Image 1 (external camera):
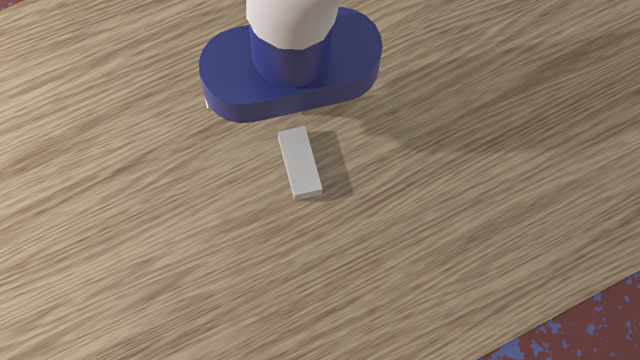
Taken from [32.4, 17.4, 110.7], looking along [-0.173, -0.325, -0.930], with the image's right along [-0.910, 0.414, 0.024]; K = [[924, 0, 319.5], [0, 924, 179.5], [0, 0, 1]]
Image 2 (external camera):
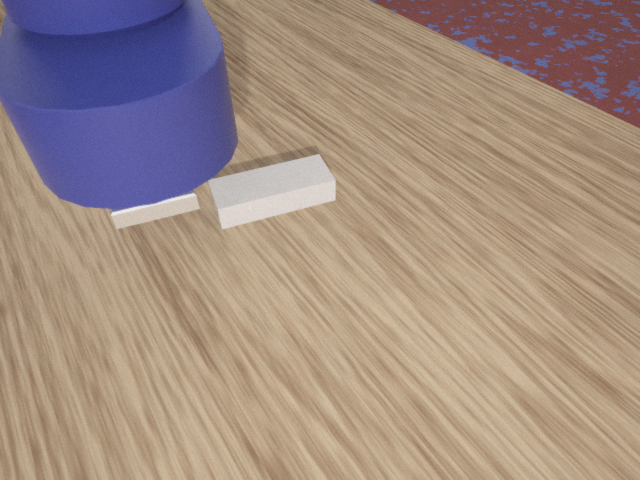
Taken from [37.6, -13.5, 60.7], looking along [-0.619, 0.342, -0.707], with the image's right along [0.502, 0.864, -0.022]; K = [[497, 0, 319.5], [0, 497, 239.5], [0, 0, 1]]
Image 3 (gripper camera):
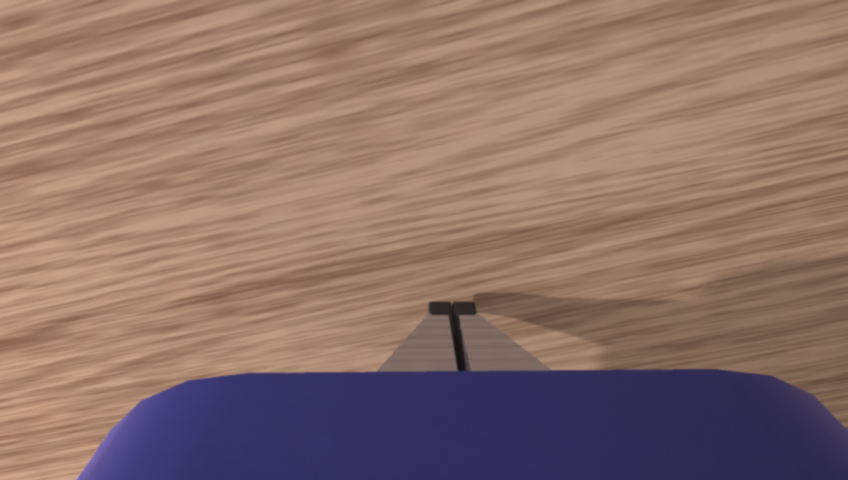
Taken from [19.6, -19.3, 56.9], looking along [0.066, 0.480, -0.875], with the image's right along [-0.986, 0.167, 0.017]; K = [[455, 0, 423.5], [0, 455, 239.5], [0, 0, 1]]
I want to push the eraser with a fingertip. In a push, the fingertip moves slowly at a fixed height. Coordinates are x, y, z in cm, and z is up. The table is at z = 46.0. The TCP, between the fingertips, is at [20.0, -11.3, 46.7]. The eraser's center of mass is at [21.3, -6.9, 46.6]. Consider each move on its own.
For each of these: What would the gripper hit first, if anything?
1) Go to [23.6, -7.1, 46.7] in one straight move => The eraser
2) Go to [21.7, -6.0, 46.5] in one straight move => The eraser
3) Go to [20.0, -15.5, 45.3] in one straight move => The table
